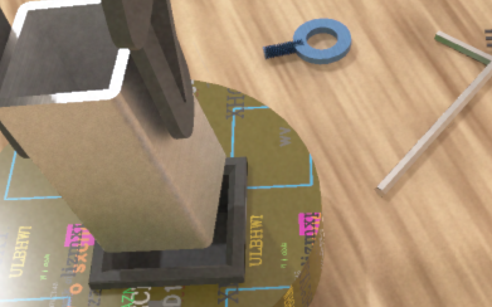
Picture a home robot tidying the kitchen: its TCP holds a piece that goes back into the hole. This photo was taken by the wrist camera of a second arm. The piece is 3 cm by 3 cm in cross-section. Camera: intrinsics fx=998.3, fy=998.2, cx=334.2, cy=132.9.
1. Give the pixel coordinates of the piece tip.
[165, 200]
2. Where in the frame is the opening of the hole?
[171, 216]
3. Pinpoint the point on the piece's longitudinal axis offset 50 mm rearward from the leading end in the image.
[89, 83]
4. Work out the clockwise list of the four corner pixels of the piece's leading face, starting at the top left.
[123, 157], [226, 150], [211, 248], [101, 252]
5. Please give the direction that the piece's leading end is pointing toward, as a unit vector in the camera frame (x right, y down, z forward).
[0.21, 0.58, 0.79]
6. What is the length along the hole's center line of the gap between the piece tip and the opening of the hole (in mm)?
10 mm
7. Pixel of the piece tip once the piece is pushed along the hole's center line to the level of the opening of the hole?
[171, 223]
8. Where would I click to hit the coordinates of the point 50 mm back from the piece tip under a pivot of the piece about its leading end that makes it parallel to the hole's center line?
[130, 67]
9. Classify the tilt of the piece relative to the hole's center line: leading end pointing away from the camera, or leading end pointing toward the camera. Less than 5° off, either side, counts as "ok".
ok
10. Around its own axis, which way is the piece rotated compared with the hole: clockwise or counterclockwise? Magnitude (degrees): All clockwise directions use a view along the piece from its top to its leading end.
clockwise, 7°
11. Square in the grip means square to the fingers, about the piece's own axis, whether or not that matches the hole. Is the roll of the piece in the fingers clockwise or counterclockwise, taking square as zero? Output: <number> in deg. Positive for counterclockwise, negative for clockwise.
-7
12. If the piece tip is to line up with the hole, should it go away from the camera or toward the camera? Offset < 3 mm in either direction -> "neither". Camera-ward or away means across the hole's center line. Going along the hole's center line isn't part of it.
neither
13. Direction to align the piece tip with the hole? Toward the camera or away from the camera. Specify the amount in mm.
away, 2 mm
